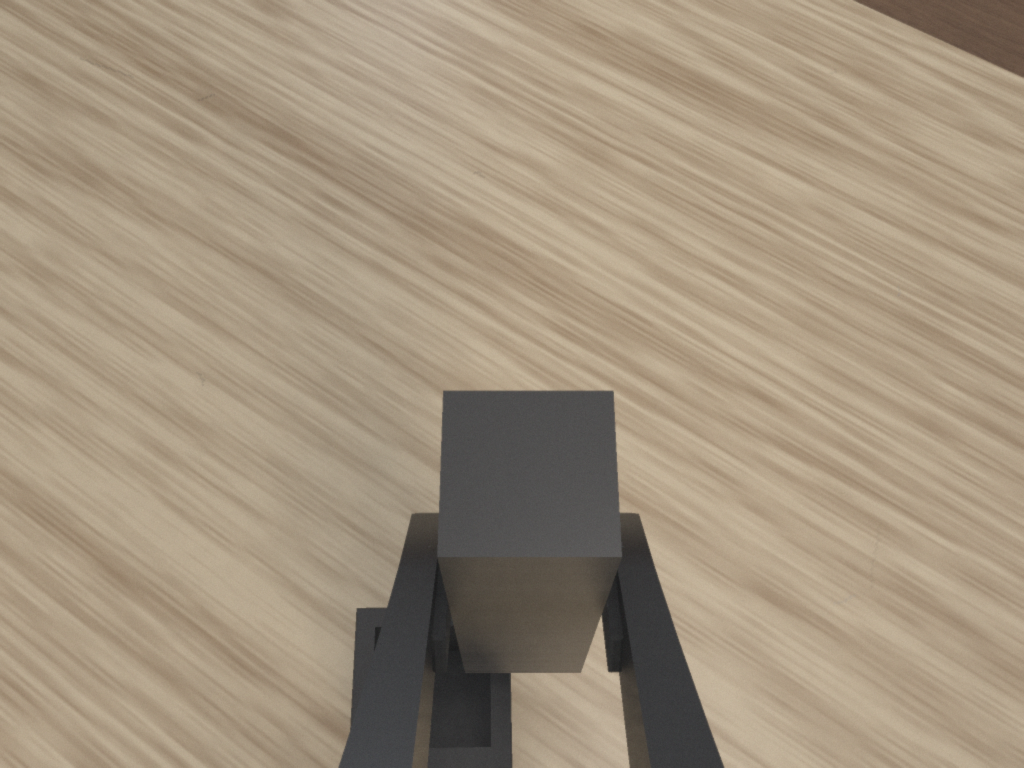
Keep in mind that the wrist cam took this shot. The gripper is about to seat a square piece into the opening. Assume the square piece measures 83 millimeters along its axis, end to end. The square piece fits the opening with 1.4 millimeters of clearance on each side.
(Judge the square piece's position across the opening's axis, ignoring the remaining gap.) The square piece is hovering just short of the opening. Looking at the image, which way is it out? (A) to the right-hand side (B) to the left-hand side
A
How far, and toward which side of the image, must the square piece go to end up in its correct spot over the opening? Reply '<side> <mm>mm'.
left 20.1mm
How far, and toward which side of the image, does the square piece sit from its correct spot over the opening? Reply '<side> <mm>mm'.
right 20.1mm
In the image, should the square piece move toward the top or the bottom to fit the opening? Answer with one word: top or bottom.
bottom
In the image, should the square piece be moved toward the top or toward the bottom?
Bottom
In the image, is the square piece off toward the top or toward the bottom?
Top
